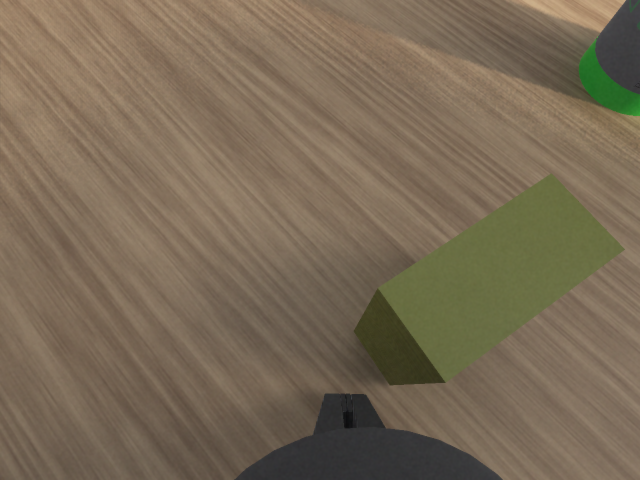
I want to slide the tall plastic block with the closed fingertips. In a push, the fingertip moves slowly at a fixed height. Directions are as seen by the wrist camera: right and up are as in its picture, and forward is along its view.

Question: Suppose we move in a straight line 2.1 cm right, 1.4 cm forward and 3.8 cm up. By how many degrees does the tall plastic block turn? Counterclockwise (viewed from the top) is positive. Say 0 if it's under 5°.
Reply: -20
